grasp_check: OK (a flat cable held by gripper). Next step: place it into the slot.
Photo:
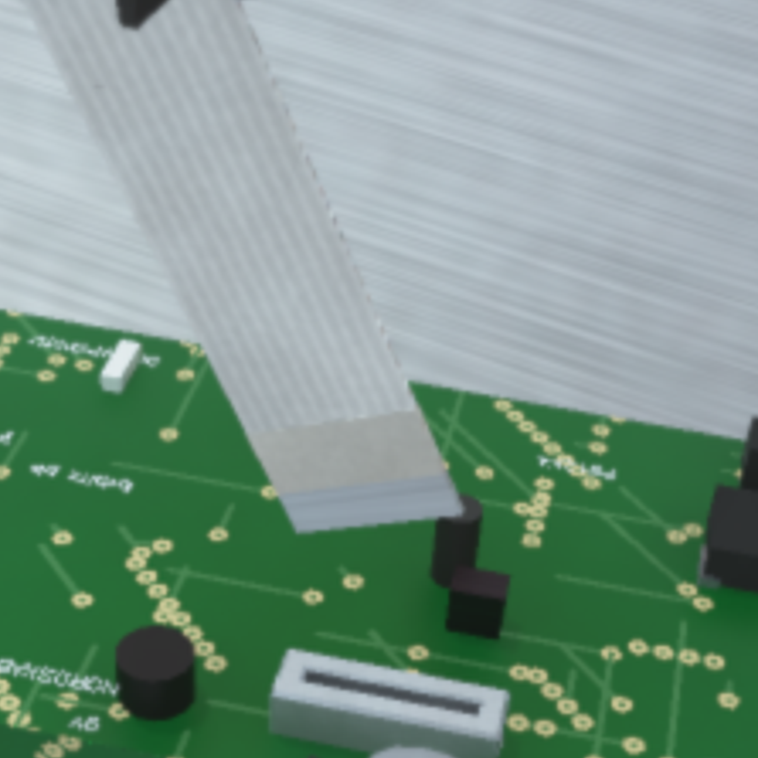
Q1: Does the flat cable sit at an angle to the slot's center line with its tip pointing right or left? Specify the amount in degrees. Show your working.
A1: Tip at (378, 521)
30 mm back along its center line: (217, 185)
If it were straight, that would be at (407, 173)
The difference has a component of 191.3 px left
At about 14.83 px/mm, that's 191.3 / 14.83 = 12.9 mm
Its rear end leans asin(12.9 / 30) = 25° that way, so its tip points right
Answer: Right, 25°
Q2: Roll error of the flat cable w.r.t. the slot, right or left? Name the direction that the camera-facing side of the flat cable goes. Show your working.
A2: Across its tip, its midline runs from (298, 530) to (462, 512)
Matched to the slot, that would run from (295, 536) to (465, 505)
So it's rolled about 7° left
Answer: Left
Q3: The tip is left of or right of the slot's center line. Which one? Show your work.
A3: Tip at (378, 521), slot at (391, 690)
Gap along the axis ≈ 18.3 mm
Pushed straight in, it lands at (365, 684)
Its miss has a component of 26.9 px left
Scale that way ≈ 11.56 px/mm
Offset = 26.9 / 11.56 = 2.3 mm
Answer: Left
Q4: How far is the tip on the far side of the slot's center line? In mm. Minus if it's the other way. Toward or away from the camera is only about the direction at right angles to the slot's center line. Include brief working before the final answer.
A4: Tip at (378, 521), slot at (391, 690)
Gap along the axis ≈ 18.3 mm
Pushed straight in, it lands at (365, 684)
Its miss has a component of 3.9 px away from the camera
Scale that way ≈ 8.19 px/mm
Offset = 3.9 / 8.19 = 0.5 mm
Answer: 0.5
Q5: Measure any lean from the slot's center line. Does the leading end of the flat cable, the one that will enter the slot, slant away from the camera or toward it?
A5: toward
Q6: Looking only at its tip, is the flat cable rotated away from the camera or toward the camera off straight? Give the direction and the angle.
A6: Toward the camera, 3°
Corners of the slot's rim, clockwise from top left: (306, 667), (481, 702), (478, 713), (302, 679)
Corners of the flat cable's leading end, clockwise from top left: (300, 527), (464, 509), (461, 515), (297, 532)
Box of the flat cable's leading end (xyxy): [297, 509, 464, 532]
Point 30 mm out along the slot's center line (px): (419, 405)
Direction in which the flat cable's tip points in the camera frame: [0.36, 0.73, 0.58]
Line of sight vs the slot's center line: 45°
